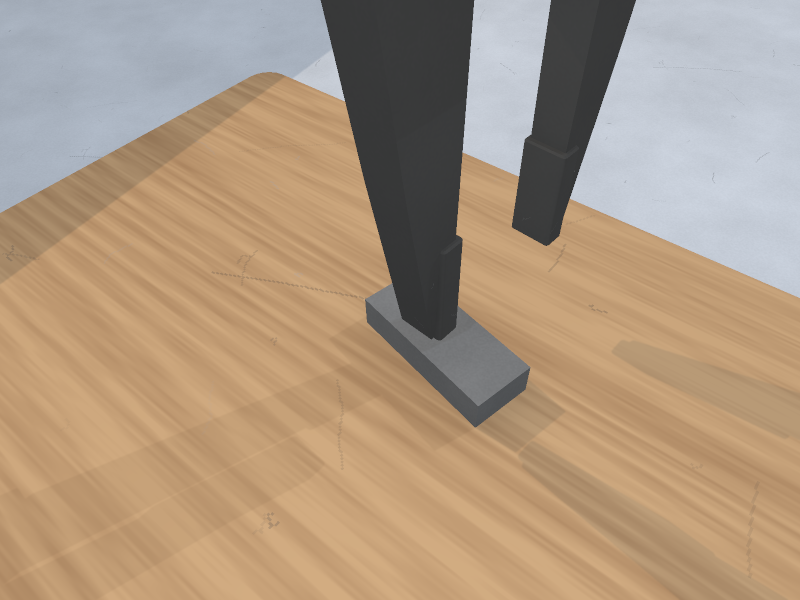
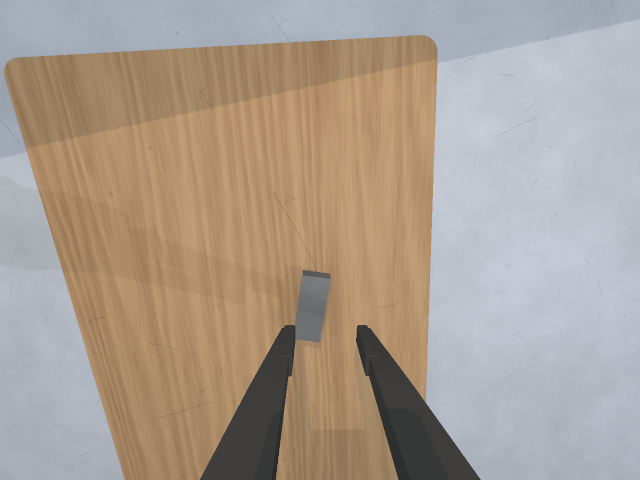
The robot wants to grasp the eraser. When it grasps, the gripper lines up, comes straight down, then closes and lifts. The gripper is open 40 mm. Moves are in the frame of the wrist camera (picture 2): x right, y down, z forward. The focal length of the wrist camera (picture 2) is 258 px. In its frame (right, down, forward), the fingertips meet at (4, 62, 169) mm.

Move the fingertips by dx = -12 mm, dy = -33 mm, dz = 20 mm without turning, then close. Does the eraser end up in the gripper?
Yes.
